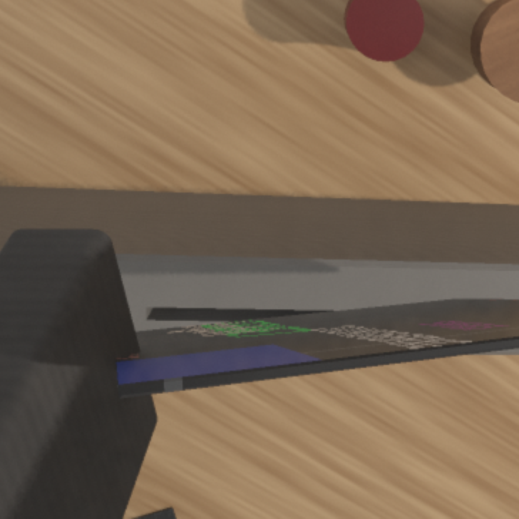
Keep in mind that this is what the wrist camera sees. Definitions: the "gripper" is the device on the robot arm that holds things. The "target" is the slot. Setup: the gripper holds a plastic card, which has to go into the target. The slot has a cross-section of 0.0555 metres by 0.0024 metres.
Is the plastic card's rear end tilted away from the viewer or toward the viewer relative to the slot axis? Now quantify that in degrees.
19 deg toward
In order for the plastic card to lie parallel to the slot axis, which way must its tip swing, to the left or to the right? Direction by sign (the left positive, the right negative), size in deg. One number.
-11
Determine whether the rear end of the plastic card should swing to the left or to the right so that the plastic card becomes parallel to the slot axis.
left
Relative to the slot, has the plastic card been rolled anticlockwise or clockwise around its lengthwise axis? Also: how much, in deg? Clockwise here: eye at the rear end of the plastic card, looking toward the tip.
5 deg anticlockwise
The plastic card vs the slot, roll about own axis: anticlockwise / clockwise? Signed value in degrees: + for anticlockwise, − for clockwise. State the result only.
5
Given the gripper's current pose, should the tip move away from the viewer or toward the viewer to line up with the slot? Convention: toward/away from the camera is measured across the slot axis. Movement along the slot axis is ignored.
away
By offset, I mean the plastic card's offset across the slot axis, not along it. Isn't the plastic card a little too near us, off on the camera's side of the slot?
Yes
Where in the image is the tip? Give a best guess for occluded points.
(296, 317)
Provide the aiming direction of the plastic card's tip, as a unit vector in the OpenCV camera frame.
[-0.35, 0.15, 0.92]
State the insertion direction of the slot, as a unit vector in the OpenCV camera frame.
[-0.15, -0.16, 0.98]
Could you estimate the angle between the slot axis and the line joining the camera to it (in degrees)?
20
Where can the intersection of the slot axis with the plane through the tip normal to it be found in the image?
(301, 362)
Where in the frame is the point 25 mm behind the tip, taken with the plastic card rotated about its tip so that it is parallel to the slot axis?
(289, 383)
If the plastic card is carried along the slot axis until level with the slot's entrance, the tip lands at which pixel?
(301, 276)
